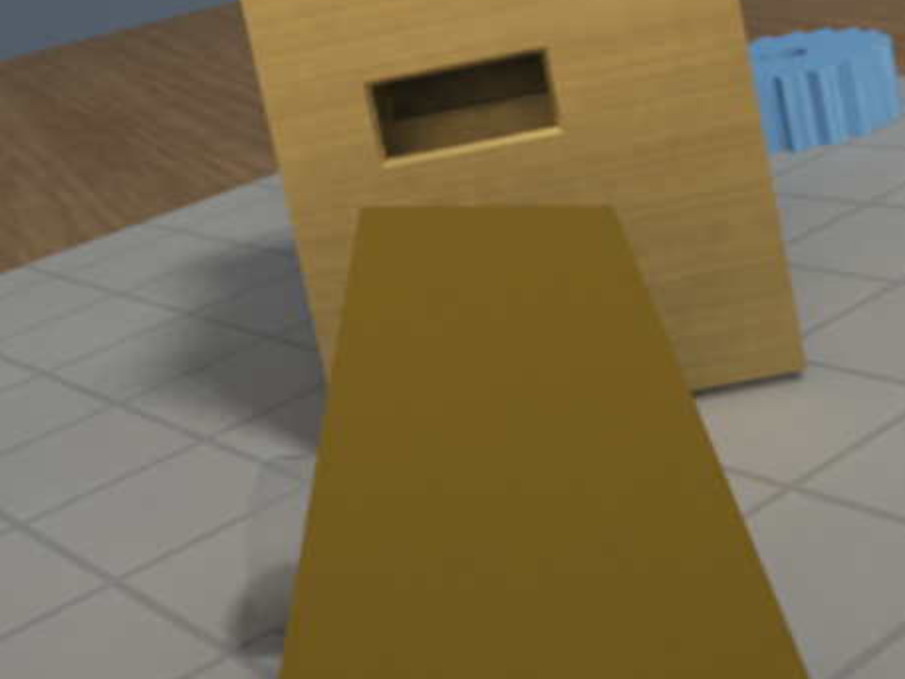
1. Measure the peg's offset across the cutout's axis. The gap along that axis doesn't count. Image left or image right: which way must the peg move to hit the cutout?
Image left

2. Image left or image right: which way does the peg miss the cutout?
Image right

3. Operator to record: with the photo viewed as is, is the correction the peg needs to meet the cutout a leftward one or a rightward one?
Leftward

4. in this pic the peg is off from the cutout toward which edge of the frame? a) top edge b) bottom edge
a

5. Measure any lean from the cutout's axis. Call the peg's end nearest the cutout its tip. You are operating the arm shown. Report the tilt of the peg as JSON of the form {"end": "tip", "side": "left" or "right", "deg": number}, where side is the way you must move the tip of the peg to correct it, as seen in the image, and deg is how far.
{"end": "tip", "side": "right", "deg": 2}

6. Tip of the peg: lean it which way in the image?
Right

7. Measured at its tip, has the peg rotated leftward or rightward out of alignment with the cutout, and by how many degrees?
Leftward, 2°

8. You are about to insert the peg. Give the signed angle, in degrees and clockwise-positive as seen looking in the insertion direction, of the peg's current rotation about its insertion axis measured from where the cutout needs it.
+12°

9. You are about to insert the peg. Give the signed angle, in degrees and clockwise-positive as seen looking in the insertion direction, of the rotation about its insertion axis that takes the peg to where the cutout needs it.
-12°

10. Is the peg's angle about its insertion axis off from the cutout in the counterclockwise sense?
No.
